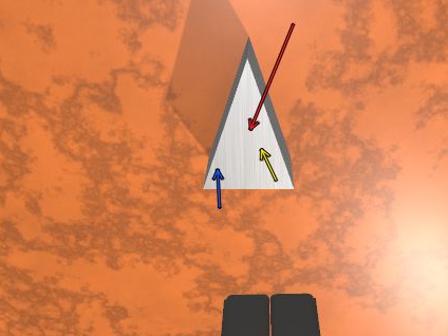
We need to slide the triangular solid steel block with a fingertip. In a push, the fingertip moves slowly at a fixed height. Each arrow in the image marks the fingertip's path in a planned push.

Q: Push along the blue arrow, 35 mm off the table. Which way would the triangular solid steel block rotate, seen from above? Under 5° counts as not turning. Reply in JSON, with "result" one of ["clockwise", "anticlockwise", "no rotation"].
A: {"result": "clockwise"}
